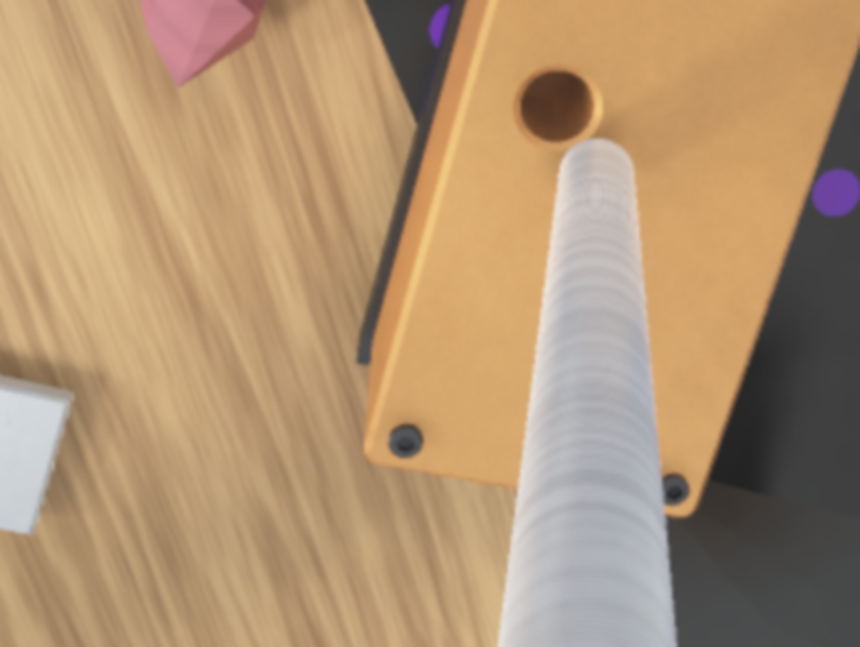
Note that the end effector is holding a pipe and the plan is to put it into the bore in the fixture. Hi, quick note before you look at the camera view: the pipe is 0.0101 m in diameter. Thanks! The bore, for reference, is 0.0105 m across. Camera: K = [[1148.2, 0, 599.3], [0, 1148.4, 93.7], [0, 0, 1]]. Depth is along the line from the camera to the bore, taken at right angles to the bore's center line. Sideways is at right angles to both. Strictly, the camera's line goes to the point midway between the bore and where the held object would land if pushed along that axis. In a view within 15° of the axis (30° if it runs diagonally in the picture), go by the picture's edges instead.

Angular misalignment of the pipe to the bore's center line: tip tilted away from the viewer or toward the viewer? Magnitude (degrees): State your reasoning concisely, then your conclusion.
Tip at [596, 174]
50 mm back along its center line: [593, 328]
If it were straight, that would be at [675, 341]
The difference has a component of 43.7 px toward the viewer
At about 9.51 px/mm, that's 43.7 / 9.51 = 4.6 mm
Its back end leans asin(4.6 / 50) = 5° that way, so its tip points away from the viewer
Final answer: Away, 5°
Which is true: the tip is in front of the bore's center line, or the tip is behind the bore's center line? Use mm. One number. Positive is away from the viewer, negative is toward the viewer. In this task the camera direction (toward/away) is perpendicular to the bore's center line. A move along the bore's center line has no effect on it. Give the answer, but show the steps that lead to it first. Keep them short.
Tip at [596, 174], bore at [558, 108]
Gap along the axis ≈ 5.6 mm
Pushed straight in, it lands at [590, 161]
Its miss has a component of 62.1 px away from the viewer
Scale that way ≈ 6.79 px/mm
Offset = 62.1 / 6.79 = 9.1 mm
Final answer: 9.1
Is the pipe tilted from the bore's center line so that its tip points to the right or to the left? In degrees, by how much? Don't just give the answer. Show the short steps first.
Tip at [596, 174]
50 mm back along its center line: [593, 328]
If it were straight, that would be at [675, 341]
The difference has a component of 68.6 px to the left
At about 10.61 px/mm, that's 68.6 / 10.61 = 6.5 mm
Its back end leans asin(6.5 / 50) = 7° that way, so its tip points to the right
Final answer: Right, 7°
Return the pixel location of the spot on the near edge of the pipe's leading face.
[582, 141]
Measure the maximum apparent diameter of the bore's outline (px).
76 px
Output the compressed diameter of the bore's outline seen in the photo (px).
72 px
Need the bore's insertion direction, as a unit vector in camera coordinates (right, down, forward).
[-0.15, -0.25, 0.96]
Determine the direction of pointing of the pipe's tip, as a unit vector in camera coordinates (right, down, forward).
[0.00, -0.22, 0.98]
